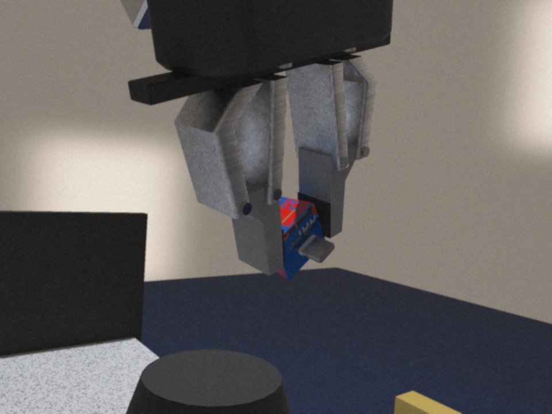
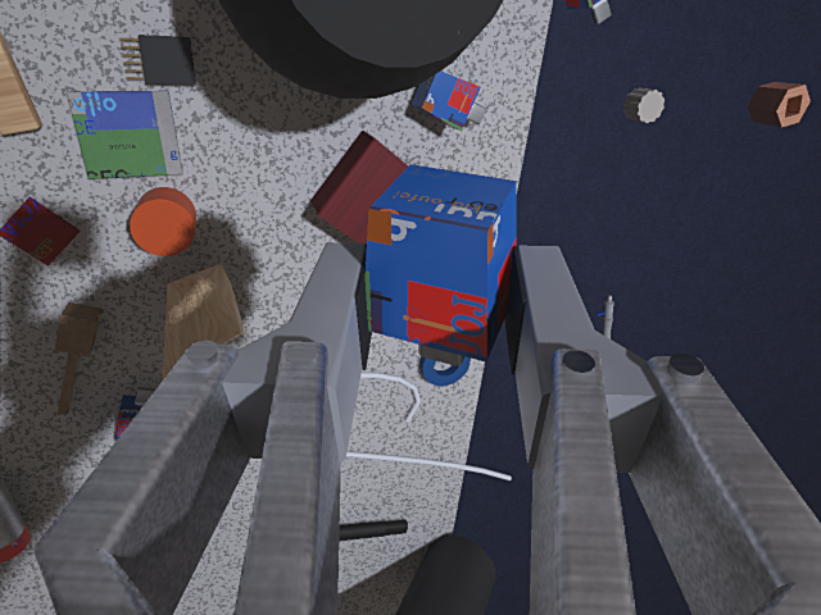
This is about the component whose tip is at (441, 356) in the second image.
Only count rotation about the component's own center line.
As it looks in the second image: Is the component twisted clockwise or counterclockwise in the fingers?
clockwise

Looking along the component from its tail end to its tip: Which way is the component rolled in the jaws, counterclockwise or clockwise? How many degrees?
clockwise, 19°

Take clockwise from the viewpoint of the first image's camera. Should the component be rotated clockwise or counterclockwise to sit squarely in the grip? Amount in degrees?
clockwise, 19°

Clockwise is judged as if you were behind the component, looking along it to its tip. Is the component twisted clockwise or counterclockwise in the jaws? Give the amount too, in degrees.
clockwise, 19°
